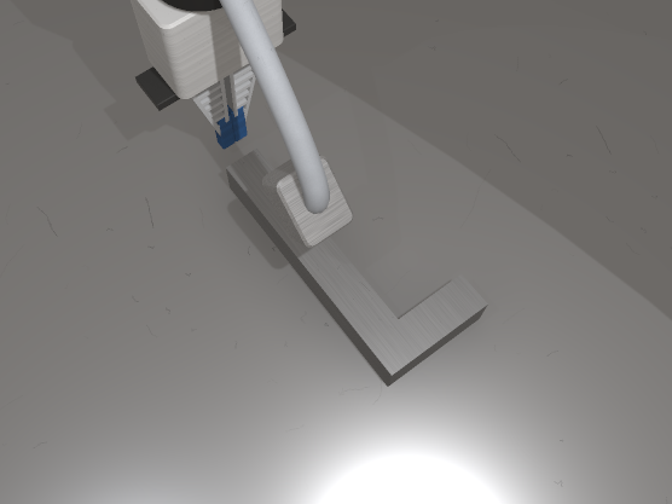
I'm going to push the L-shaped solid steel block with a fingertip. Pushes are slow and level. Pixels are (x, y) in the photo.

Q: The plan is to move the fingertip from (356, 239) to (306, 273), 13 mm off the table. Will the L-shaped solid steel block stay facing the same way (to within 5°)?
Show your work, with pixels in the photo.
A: In the photo, it goes mostly left.
The center of mass is at (346, 275).
The push's line passes above the center of mass.
Pushing left, above the center of mass, turns it counterclockwise.
Answer: No.
